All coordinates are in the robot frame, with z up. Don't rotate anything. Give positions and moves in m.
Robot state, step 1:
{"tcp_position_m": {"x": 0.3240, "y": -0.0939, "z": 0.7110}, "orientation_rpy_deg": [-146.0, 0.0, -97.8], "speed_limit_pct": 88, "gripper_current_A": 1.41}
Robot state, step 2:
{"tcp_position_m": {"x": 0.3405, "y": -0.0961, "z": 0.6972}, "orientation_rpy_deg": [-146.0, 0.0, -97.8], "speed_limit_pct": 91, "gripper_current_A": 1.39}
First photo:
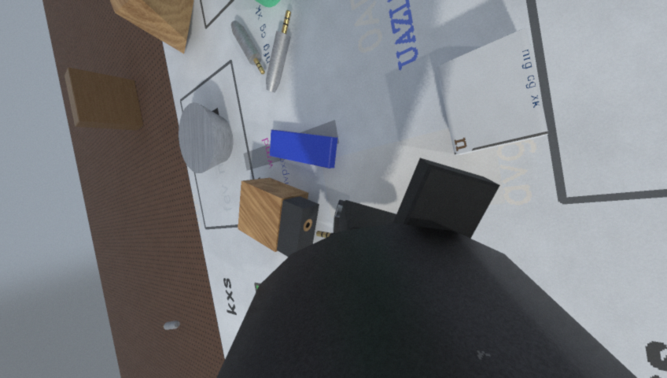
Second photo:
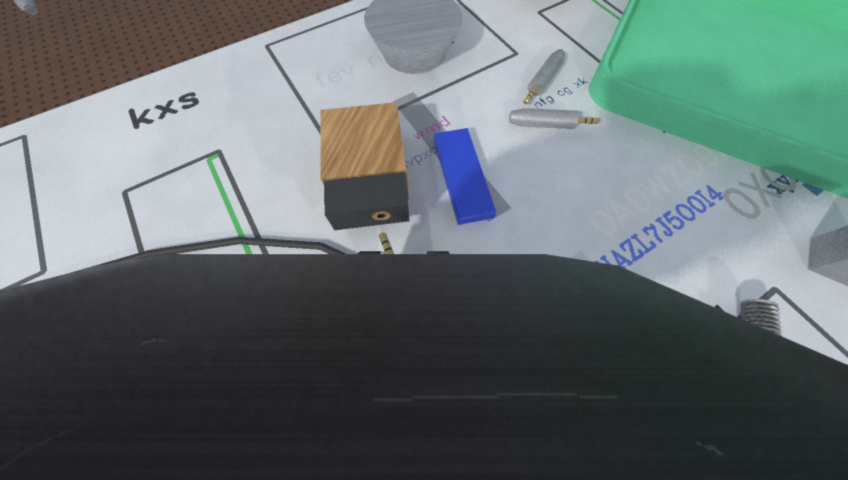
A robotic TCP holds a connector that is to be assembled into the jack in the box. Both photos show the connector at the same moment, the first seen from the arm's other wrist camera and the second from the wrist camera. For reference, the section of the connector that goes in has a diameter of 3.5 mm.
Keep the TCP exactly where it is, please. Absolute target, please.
{"x": 0.3405, "y": -0.0961, "z": 0.6972}
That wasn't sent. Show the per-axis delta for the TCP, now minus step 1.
{"x": 0.0165, "y": -0.0022, "z": -0.0138}
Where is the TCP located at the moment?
{"x": 0.3405, "y": -0.0961, "z": 0.6972}
